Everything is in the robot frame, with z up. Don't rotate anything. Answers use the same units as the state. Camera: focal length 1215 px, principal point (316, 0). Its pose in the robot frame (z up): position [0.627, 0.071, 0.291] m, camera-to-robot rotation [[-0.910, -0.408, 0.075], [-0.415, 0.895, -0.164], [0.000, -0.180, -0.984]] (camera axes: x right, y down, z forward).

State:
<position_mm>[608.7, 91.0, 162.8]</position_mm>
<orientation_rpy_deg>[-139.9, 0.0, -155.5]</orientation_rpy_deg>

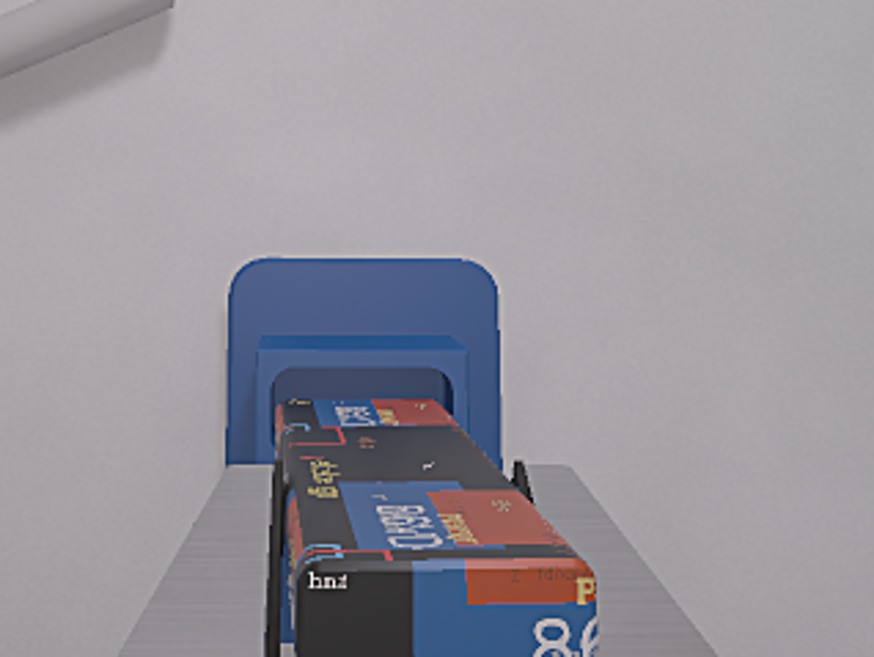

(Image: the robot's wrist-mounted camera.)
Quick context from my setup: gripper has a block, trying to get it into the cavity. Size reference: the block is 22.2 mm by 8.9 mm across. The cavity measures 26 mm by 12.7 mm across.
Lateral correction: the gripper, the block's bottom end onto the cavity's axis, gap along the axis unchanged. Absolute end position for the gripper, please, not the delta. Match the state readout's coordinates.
[608.3, 89.8, 162.8]
